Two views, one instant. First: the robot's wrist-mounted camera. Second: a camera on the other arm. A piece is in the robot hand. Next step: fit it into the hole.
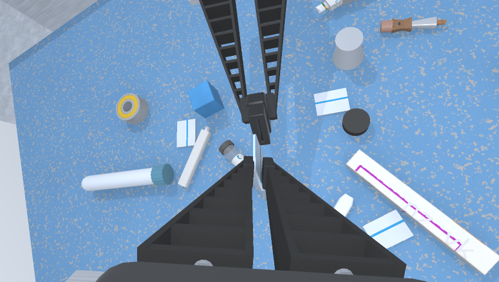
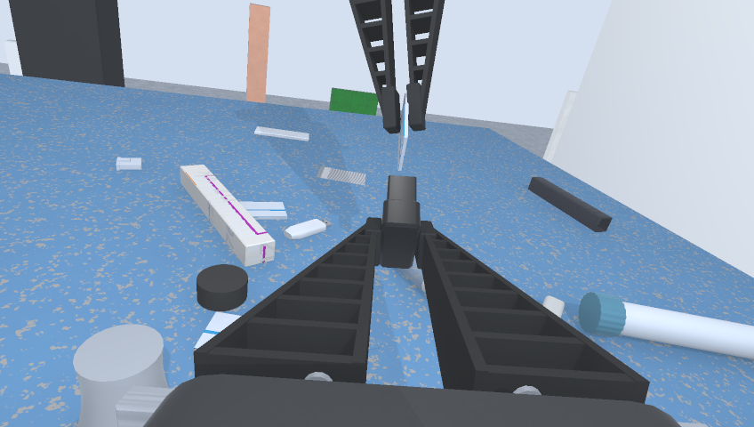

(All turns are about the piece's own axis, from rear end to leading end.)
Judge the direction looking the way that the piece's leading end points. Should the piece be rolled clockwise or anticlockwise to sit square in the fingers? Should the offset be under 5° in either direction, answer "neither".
clockwise
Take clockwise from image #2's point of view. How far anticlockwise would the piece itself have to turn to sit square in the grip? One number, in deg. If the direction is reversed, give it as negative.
17.6
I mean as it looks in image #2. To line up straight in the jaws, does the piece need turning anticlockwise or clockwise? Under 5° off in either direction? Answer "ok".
anticlockwise
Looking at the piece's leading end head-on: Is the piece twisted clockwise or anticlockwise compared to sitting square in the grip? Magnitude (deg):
clockwise, 17.6°
